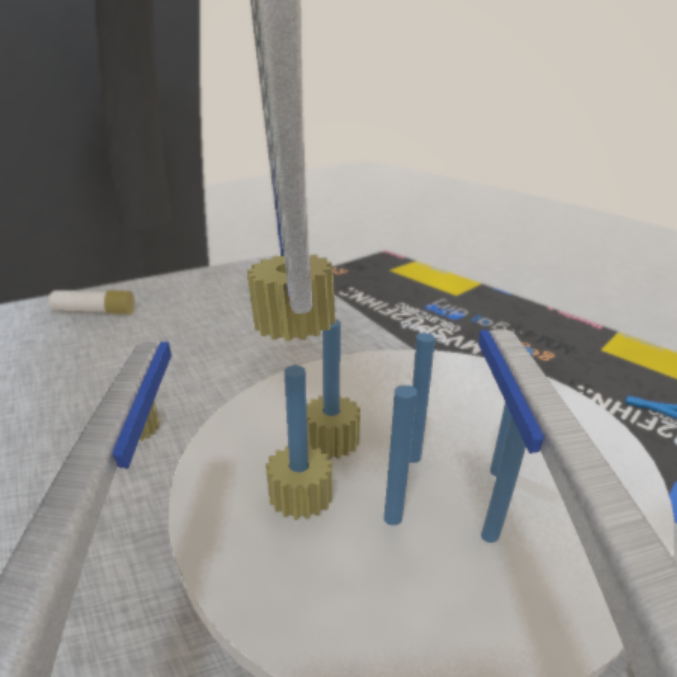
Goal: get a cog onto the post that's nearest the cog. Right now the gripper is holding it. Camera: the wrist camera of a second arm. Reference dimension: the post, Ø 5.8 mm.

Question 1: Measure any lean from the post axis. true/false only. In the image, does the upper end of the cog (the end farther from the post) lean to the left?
true
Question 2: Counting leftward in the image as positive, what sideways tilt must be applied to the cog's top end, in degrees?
-4°
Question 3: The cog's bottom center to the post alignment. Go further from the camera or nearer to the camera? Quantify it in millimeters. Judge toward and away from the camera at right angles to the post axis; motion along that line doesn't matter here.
3.7 mm further
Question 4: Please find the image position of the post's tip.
x=294, y=370
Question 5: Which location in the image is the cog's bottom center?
x=294, y=321
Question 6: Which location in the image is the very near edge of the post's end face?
x=295, y=376
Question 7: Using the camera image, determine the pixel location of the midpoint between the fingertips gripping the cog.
x=294, y=281
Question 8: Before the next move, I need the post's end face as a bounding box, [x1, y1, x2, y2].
[284, 365, 305, 376]
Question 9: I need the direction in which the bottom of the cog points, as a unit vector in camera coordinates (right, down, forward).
[0.06, 0.94, 0.34]
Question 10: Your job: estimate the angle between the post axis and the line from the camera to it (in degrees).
58
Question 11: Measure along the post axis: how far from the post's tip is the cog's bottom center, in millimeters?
16.7 mm
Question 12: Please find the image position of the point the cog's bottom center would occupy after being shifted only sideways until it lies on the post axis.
x=292, y=314
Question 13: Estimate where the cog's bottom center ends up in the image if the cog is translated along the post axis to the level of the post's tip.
x=296, y=378
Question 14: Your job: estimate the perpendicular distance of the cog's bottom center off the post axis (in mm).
3.7
